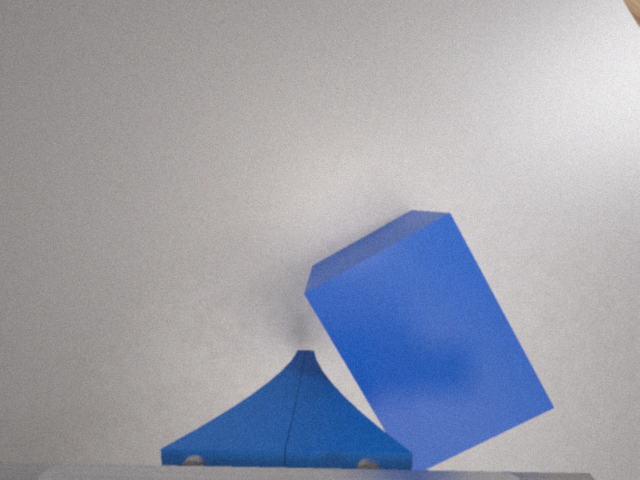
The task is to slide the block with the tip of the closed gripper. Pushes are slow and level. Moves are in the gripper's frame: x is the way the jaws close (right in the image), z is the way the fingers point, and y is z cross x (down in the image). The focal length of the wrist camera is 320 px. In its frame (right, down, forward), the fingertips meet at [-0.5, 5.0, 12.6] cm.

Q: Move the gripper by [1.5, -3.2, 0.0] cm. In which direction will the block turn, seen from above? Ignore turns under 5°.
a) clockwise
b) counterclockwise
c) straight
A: a

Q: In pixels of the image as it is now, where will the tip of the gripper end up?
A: [345, 287]

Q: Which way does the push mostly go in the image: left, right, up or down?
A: up

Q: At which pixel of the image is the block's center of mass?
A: [411, 324]
